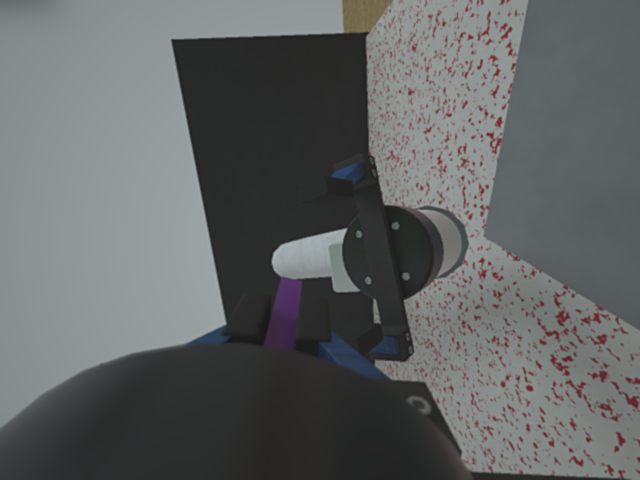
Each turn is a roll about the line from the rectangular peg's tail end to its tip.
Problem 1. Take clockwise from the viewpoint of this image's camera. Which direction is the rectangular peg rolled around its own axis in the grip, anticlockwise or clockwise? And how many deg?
Clockwise, 10 degrees

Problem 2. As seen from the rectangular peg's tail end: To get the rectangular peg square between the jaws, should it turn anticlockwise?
Yes
